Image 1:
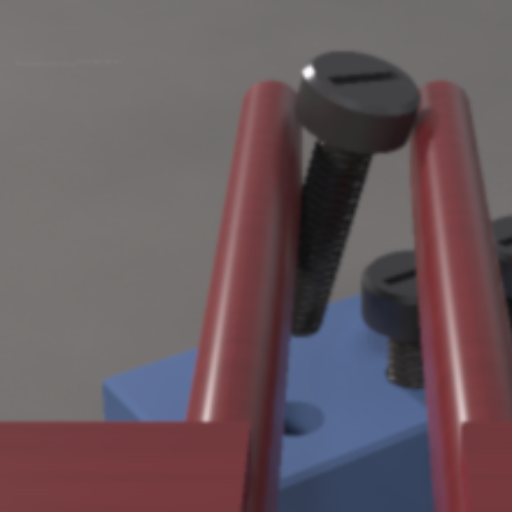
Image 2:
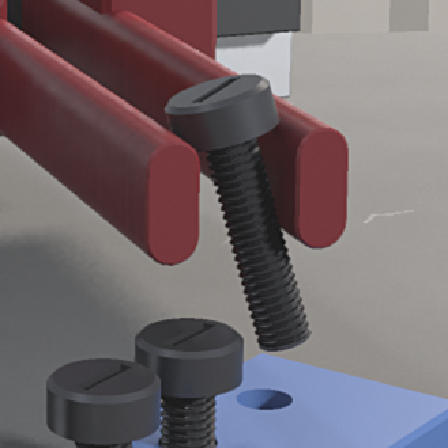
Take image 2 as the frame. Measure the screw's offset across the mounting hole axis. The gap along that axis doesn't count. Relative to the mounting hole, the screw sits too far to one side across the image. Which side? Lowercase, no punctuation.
right
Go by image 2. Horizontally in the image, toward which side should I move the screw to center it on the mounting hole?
The left.
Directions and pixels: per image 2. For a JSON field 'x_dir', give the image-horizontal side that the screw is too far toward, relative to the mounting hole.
right
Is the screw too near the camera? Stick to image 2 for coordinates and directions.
Yes
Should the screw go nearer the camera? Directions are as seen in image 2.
No
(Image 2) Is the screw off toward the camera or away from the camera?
toward the camera
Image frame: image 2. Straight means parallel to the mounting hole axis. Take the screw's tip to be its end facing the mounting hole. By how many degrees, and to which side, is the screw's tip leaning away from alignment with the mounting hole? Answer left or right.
15.8 degrees, right
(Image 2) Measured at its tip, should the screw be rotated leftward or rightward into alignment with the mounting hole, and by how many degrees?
Leftward, 15.8°
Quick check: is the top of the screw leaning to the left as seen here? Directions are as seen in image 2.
Yes.
